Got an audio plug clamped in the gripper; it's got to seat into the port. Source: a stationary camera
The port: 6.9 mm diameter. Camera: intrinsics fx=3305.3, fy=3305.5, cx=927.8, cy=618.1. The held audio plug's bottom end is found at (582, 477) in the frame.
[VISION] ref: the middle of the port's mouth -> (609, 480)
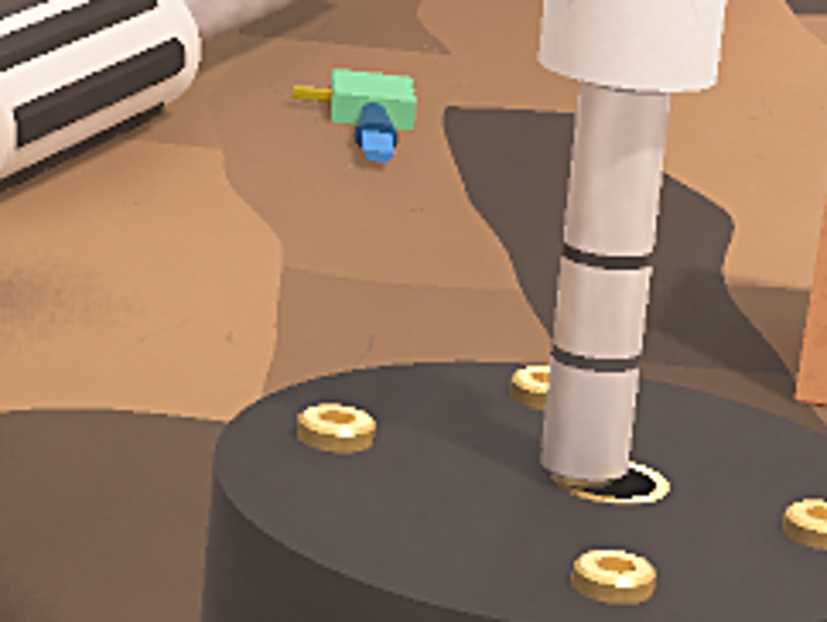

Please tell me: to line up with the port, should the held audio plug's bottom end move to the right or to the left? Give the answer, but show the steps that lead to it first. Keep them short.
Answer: Tip at (582, 477), port at (609, 480)
Gap along the axis ≈ 0.2 mm
Pushed straight in, it lands at (582, 480)
Its miss has a component of 27.3 px to the left
Scale that way ≈ 13.86 px/mm
Offset = 27.3 / 13.86 = 2.0 mm
Final answer: right
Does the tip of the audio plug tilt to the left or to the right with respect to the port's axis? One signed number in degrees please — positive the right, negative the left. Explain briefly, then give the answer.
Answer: Tip at (582, 477)
30 mm back along its center line: (627, 69)
If it were straight, that would be at (634, 74)
The difference has a component of 7.1 px to the left
At about 14.57 px/mm, that's 7.1 / 14.57 = 0.5 mm
Its back end leans asin(0.5 / 30) = 1° that way, so its tip points to the right
Final answer: 1
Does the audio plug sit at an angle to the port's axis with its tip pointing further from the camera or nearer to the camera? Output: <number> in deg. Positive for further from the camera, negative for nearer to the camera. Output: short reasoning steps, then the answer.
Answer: If it were straight, the audio plug would be seen about 69° from end-on
It's seen about 71° from end-on
Its back end leans 71 - 69 = 2° further from the camera, so its tip points nearer to the camera
Final answer: -2
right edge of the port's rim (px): (656, 487)
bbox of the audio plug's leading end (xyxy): [552, 466, 612, 487]
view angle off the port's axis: 69°
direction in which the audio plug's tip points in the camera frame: [-0.14, 0.93, 0.35]
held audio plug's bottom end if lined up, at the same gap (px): (609, 477)
